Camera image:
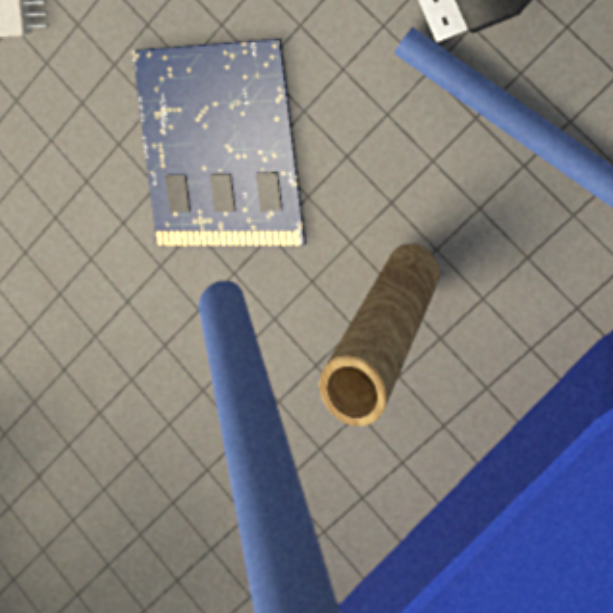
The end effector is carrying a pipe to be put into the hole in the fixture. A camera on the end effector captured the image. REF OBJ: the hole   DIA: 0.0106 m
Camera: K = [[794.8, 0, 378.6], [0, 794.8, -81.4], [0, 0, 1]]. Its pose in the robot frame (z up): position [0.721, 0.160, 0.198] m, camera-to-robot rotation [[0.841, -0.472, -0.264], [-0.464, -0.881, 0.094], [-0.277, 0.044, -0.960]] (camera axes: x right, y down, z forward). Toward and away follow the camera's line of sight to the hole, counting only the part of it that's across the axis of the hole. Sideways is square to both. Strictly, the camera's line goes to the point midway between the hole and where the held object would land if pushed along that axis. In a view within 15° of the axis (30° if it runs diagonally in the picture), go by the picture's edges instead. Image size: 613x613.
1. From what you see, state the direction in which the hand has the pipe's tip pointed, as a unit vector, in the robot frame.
[-0.50, 0.25, -0.83]
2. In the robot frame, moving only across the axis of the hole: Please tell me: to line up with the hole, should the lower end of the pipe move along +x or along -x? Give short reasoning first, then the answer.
Move right ≈ 29.5 mm, along [0.47, -0.88, 0.00]
Move farther from the camera ≈ 10.3 mm, along [-0.88, -0.47, 0.00]
x: 29.5 × 0.47 + 10.3 × -0.88 = 4.8 mm
Answer: +x
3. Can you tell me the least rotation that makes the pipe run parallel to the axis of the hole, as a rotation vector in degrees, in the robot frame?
[-15, -30, 0]
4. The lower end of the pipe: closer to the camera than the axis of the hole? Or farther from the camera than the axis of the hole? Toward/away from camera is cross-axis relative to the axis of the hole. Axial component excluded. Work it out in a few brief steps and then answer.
Tip at [221, 302], hole at [352, 392]
Gap along the axis ≈ 17.8 mm
Pushed straight in, it lands at [262, 258]
Its miss has a component of 45.4 px closer to the camera
Scale that way ≈ 4.42 px/mm
Offset = 45.4 / 4.42 = 10.3 mm
Answer: Closer
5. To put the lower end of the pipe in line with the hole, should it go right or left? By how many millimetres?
Right, 29.5 mm
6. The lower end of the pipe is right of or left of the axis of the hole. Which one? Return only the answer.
Left
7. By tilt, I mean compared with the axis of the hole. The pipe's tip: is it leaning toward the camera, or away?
away
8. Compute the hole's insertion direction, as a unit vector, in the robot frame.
[0.00, 0.00, -1.00]
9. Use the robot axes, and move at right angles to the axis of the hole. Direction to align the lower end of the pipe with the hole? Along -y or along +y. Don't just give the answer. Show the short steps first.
Move right ≈ 29.5 mm, along [0.47, -0.88, 0.00]
Move farther from the camera ≈ 10.3 mm, along [-0.88, -0.47, 0.00]
y: 29.5 × -0.88 + 10.3 × -0.47 = -30.8 mm
Answer: -y
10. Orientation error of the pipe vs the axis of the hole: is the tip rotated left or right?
Left
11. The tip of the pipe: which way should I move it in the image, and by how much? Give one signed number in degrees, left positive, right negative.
-27°
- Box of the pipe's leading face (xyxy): [198, 280, 244, 325]
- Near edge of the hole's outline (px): [365, 372]
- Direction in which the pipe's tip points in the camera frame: [-0.30, -0.02, 0.95]
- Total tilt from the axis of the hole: 34°
